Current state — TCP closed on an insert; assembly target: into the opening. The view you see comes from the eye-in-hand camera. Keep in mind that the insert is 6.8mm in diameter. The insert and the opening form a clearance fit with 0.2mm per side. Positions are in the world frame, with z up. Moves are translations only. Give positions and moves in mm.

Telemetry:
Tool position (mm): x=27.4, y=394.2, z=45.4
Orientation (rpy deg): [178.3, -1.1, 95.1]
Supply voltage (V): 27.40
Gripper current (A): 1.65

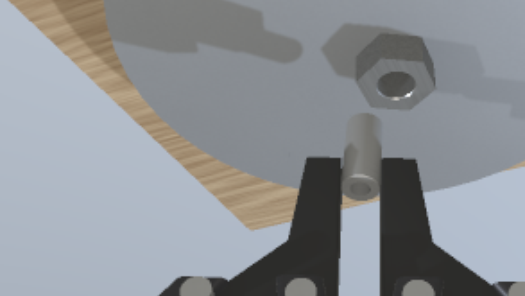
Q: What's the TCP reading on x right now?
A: 27.4 mm

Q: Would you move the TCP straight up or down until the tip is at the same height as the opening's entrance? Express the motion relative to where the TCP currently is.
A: x=0.0, y=0.0, z=-7.9
